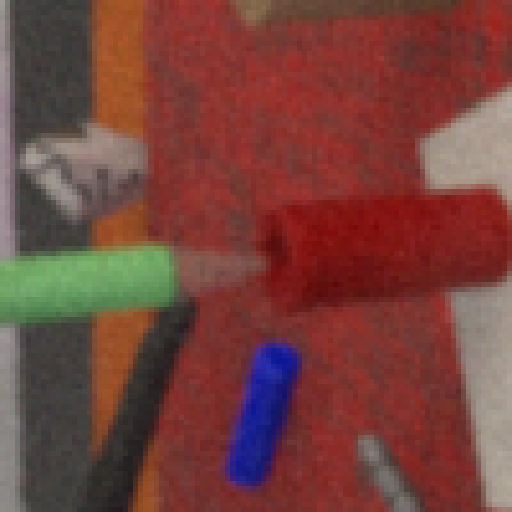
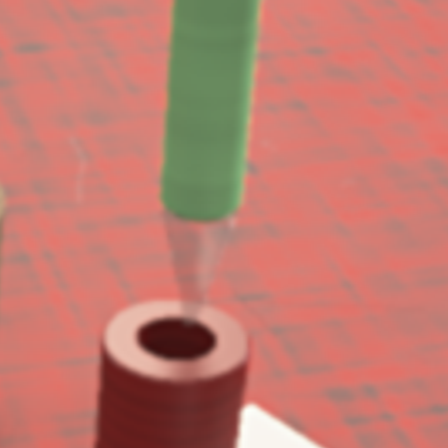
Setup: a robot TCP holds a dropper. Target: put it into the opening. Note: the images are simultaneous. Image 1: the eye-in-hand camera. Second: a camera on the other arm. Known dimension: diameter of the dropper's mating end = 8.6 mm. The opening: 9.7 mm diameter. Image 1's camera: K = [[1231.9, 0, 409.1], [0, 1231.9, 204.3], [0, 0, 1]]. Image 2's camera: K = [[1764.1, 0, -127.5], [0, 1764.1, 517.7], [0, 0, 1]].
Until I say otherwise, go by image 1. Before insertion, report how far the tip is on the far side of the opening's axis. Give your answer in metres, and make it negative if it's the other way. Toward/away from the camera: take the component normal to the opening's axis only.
-0.002

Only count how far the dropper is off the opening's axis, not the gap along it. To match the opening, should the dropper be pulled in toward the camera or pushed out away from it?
Pushed out

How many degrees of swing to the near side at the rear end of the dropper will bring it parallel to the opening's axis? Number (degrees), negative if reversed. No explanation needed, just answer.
+1
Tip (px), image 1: (266, 264)
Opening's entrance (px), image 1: (276, 260)
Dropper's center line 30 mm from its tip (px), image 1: (69, 285)
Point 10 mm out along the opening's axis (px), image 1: (215, 268)
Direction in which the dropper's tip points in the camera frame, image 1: [0.89, -0.08, 0.44]
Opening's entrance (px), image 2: (176, 338)
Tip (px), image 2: (190, 320)
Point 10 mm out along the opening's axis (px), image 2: (183, 265)
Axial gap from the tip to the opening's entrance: 0.002 m
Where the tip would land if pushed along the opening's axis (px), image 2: (189, 336)
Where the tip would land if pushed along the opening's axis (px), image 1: (280, 263)
